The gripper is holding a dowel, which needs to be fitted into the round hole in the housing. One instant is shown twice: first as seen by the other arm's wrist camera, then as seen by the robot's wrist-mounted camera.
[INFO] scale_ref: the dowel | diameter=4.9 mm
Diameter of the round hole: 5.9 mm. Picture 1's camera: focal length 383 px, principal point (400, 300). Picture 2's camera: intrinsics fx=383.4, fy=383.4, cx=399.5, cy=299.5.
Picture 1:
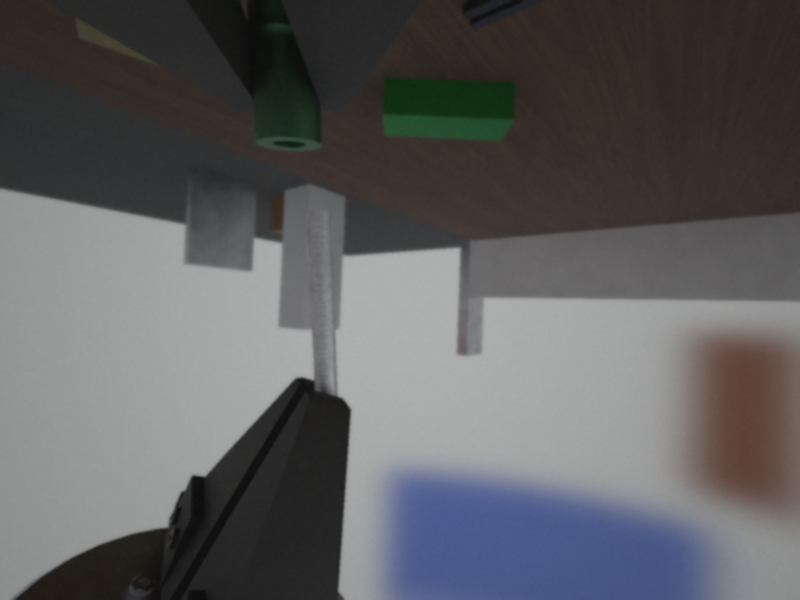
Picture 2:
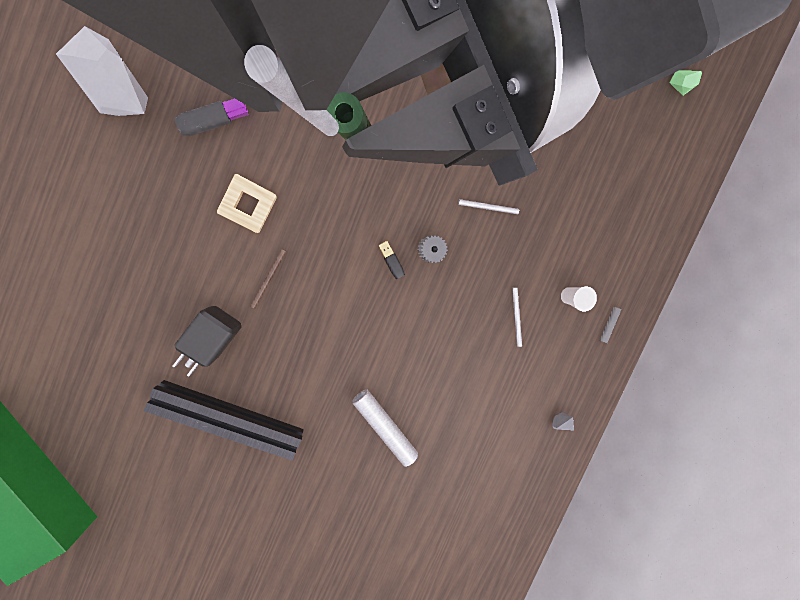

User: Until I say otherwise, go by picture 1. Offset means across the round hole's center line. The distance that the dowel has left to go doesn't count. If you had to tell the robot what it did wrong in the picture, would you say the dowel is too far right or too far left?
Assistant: I'd say it's too far right.
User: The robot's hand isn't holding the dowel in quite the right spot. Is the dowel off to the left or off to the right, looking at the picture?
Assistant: It's off to the right.
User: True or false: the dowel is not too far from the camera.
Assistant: False
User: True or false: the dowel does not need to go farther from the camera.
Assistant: True
